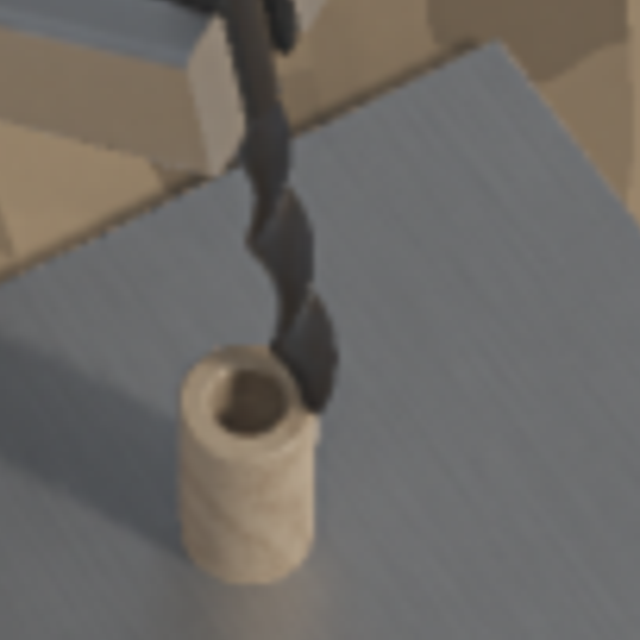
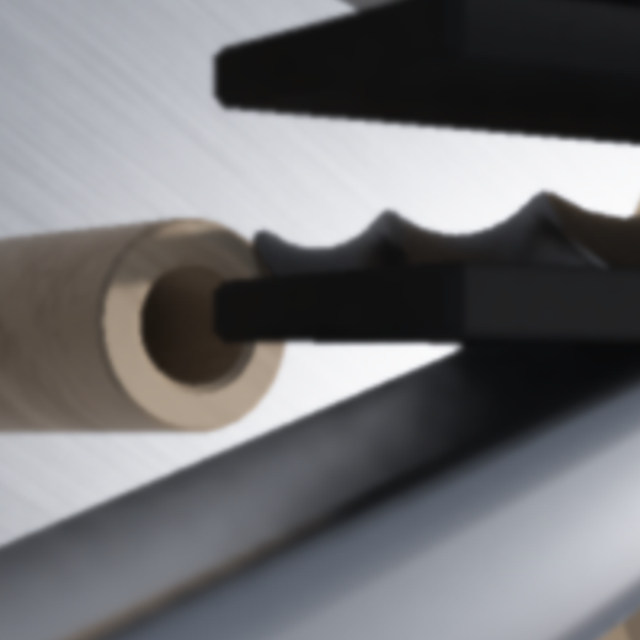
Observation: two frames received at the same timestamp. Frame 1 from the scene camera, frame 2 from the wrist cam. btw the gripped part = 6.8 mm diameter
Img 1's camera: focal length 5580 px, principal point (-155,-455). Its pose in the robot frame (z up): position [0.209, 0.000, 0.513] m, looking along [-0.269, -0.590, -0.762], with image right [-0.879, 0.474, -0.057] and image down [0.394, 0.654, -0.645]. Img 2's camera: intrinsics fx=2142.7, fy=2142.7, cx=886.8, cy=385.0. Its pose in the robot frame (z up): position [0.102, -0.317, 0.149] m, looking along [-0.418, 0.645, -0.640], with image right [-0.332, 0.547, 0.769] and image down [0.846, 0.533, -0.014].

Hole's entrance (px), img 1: (246,400)
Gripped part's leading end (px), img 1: (312,389)
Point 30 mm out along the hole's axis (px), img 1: (246,235)
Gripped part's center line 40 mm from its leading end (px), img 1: (257,148)
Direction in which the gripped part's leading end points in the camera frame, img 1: [0.19, 0.68, 0.71]
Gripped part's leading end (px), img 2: (286,273)
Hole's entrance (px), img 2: (198,325)
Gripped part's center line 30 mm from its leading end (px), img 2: (537,252)
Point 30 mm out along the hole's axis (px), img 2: (508,307)
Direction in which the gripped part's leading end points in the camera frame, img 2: [-0.67, 0.00, 0.74]
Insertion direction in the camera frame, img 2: [-0.77, 0.01, 0.64]
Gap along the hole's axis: 1 mm
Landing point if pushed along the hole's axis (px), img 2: (274,274)
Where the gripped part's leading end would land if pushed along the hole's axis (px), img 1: (312,396)

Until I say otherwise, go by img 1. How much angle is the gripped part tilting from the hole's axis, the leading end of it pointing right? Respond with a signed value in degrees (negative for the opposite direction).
8

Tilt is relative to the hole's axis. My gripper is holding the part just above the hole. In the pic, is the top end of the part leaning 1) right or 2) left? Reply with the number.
2

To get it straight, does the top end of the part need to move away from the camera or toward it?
Toward

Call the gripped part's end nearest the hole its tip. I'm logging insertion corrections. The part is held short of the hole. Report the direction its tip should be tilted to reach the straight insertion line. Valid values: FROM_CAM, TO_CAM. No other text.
FROM_CAM

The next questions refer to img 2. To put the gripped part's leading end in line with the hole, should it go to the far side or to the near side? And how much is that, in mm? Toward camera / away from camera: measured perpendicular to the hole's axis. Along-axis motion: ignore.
Near side, 6 mm

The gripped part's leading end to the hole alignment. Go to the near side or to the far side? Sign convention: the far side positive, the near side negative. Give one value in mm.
-6
